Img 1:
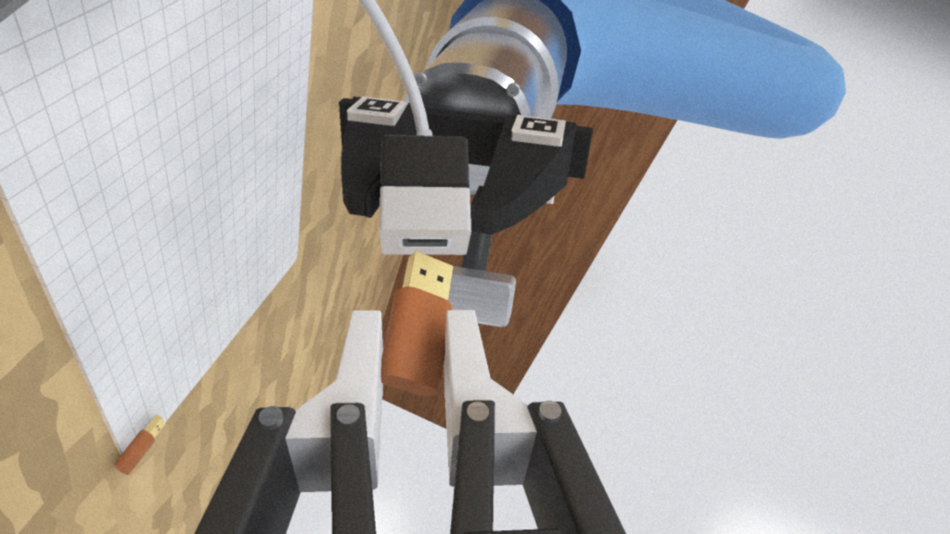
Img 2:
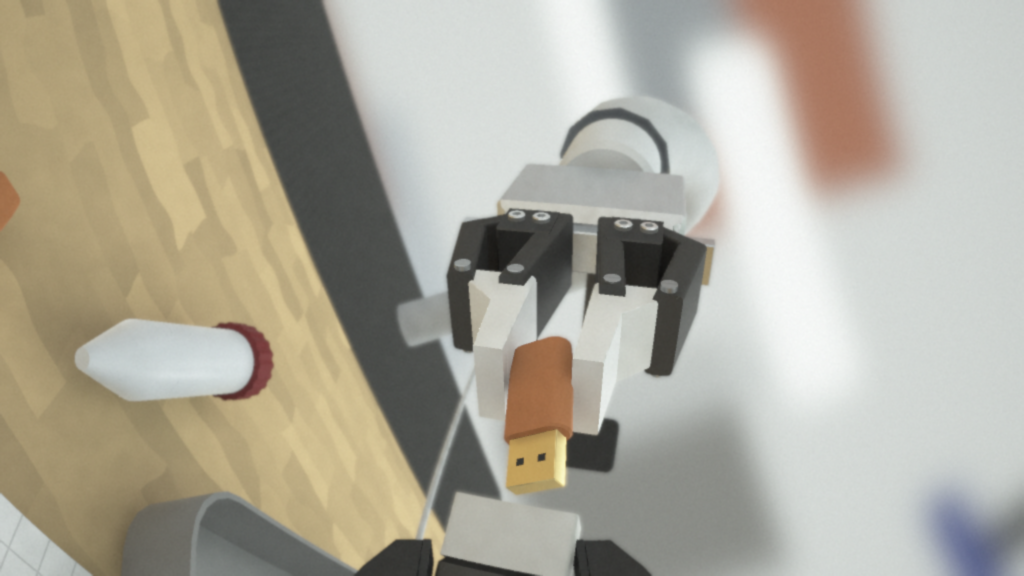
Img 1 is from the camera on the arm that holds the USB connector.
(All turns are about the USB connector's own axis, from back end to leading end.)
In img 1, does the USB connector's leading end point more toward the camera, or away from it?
Away
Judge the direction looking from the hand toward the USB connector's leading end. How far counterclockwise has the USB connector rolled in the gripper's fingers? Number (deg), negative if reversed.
-26
